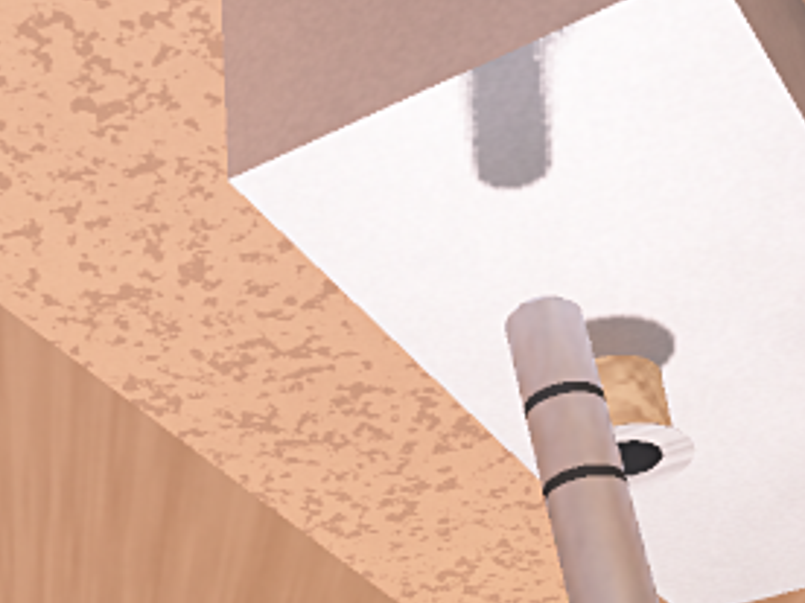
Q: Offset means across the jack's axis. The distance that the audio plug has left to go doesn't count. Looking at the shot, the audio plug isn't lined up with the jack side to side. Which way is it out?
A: Left
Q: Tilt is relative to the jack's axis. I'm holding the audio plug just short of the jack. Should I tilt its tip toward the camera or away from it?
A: Away from the camera.
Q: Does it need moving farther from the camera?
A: Yes.
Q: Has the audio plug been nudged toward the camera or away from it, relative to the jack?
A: Toward it
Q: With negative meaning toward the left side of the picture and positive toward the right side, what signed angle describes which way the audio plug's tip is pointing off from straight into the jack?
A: -4°
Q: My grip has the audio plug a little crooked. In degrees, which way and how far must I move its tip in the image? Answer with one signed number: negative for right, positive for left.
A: -4°
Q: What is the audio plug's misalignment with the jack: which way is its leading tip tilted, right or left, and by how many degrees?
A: Left, 4 degrees
